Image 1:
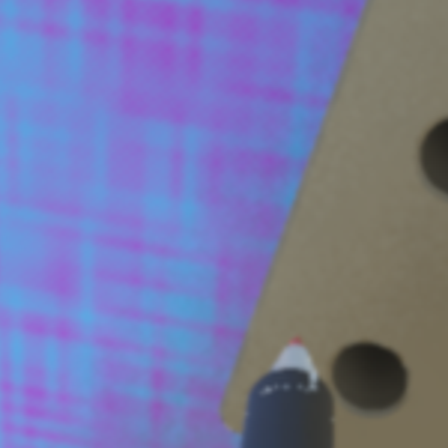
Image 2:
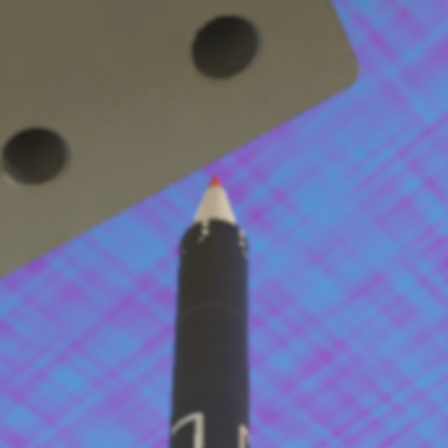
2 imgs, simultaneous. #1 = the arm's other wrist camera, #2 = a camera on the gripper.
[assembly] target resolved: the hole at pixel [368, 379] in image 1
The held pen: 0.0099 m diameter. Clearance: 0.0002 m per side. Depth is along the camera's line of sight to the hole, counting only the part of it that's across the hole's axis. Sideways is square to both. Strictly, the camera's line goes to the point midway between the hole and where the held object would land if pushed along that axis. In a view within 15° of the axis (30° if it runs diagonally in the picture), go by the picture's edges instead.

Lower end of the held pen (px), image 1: (296, 340)
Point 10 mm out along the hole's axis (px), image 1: (352, 416)
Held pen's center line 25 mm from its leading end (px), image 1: (288, 429)
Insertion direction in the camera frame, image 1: [0.21, -0.52, 0.83]
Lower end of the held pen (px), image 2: (215, 178)
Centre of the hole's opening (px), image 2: (225, 50)
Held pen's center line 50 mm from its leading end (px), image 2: (210, 379)
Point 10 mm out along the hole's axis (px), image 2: (239, 86)
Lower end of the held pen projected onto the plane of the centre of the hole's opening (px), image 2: (198, 129)
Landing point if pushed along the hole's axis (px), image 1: (322, 292)
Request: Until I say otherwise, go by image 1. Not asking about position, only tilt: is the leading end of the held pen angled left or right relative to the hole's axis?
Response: Left
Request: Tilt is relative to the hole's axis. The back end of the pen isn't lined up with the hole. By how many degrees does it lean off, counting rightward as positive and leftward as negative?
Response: +9°
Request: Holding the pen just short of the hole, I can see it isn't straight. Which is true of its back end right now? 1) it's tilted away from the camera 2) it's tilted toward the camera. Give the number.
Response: 2
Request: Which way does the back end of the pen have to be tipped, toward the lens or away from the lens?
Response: Away from the lens
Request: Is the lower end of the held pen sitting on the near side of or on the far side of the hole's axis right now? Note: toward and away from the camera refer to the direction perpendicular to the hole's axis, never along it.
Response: Near side
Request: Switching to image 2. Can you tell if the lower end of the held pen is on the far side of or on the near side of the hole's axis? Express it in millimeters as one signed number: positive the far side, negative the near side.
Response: 11
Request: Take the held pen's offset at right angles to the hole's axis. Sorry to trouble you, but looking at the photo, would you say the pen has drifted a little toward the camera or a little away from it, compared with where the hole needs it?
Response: away
